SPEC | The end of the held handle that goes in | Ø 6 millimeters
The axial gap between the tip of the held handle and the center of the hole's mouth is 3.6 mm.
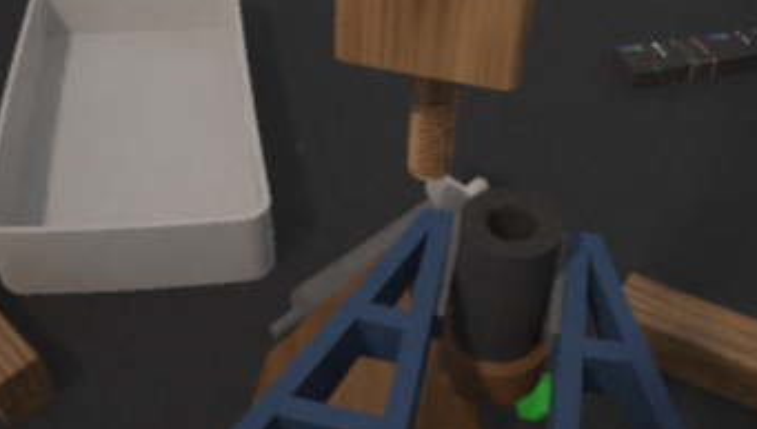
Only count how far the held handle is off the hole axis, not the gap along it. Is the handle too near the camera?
No
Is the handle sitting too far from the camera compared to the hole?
Yes
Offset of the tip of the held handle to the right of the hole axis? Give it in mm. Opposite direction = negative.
-11.9
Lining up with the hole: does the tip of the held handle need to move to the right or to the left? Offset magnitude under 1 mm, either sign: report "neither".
right
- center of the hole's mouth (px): (512, 221)
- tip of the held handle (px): (429, 167)
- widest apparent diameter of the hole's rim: 51 px
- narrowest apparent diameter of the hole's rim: 34 px
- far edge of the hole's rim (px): (513, 204)
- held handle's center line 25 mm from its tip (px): (442, 8)
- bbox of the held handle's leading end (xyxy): [408, 154, 450, 181]
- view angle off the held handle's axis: 50°
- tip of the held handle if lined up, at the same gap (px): (515, 201)
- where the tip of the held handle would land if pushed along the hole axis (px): (427, 187)
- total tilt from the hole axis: 0°
